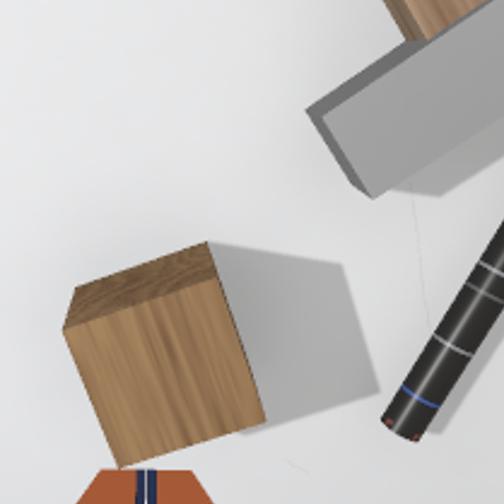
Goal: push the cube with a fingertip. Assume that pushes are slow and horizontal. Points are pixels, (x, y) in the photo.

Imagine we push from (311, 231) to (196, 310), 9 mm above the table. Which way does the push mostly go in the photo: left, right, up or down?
left

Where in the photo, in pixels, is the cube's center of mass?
(164, 349)

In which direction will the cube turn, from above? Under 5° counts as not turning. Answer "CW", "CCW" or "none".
none
